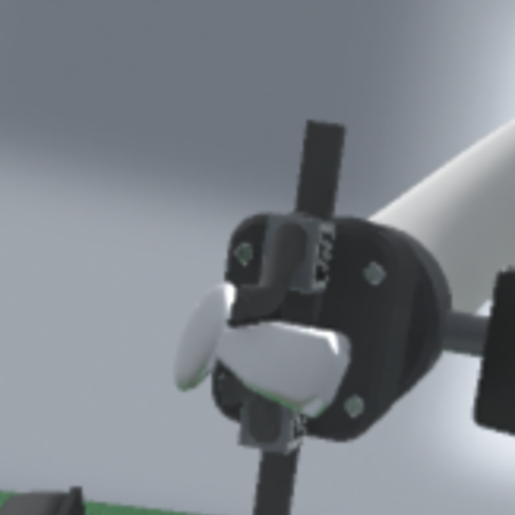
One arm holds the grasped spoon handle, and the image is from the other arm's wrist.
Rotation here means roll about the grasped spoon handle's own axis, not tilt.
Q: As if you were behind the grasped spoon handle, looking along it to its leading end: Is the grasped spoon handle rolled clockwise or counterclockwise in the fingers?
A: counterclockwise

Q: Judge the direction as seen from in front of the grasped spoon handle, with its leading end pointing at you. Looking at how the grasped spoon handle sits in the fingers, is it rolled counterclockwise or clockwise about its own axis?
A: clockwise

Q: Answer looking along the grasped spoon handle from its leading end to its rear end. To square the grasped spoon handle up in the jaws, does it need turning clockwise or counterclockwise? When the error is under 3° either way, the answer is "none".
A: counterclockwise

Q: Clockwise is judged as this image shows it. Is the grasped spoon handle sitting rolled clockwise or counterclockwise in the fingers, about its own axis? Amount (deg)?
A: 17° clockwise
